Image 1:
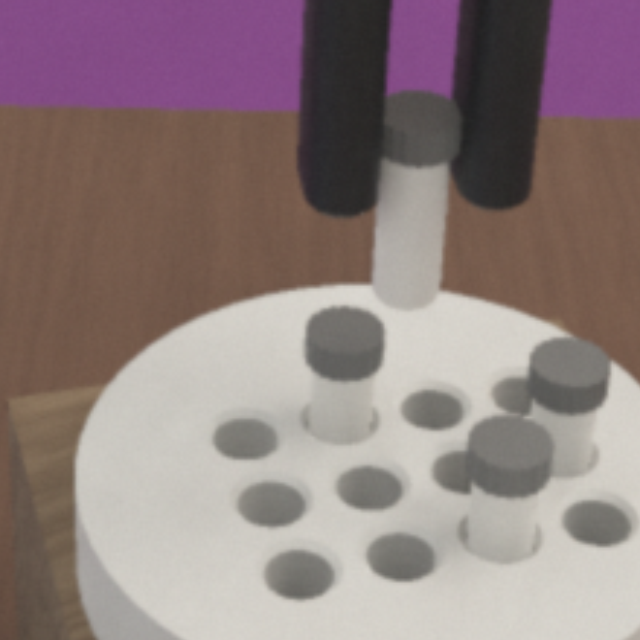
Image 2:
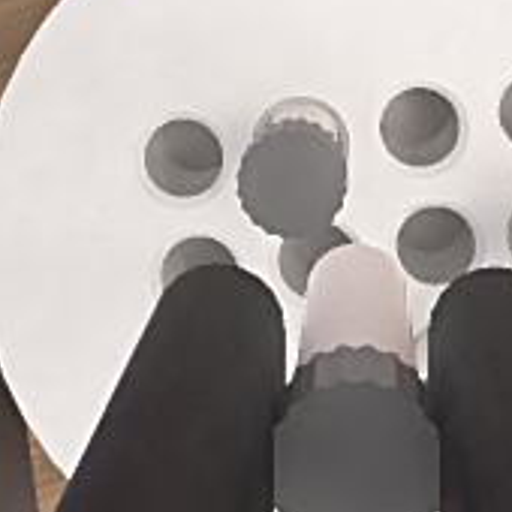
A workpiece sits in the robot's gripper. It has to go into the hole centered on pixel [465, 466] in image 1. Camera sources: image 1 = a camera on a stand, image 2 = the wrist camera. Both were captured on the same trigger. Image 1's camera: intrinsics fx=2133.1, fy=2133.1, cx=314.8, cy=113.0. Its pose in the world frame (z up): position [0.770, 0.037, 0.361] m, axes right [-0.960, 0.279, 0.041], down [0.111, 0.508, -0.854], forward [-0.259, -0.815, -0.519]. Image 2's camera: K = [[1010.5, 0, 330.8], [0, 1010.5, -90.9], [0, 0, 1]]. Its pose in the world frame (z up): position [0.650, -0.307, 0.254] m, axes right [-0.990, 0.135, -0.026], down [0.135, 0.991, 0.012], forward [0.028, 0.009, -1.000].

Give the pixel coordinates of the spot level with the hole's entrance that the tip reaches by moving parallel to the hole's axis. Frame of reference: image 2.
(356, 201)
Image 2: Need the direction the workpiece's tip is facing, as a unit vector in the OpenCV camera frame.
[0.03, -0.01, 1.00]
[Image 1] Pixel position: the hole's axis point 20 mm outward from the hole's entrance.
(473, 383)
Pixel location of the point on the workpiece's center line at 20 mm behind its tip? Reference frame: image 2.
(356, 366)
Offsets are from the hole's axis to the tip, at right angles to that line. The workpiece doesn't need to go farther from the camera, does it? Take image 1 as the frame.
No, it doesn't.
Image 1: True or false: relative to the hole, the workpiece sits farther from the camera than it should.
True
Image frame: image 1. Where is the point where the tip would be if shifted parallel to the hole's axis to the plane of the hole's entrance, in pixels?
(393, 445)
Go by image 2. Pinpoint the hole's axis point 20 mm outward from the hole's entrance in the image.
(447, 299)
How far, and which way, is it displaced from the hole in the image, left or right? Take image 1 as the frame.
14.0 mm left
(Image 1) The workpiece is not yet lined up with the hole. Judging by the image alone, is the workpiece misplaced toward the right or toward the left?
Toward the left
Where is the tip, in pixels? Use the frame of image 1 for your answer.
(405, 292)
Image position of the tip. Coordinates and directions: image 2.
(356, 290)
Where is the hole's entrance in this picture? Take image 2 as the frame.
(436, 248)
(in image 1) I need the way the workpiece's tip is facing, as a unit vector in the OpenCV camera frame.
[-0.04, 0.85, 0.52]
